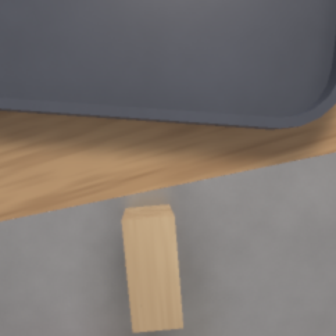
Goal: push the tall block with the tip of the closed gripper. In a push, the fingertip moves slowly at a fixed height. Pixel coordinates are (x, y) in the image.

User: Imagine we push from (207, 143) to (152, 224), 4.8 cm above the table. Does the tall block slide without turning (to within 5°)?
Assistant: No
